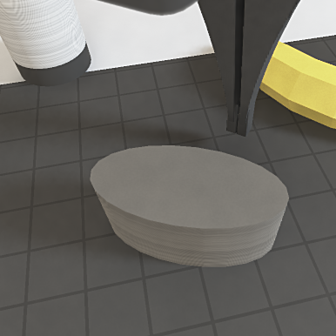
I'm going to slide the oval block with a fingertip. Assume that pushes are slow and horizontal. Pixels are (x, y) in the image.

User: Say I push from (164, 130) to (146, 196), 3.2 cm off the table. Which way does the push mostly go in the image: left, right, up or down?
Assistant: down

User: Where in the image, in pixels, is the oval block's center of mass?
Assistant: (188, 207)

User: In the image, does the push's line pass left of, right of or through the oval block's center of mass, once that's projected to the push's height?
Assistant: Left of it

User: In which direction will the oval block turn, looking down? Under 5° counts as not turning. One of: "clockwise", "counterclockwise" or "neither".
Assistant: counterclockwise
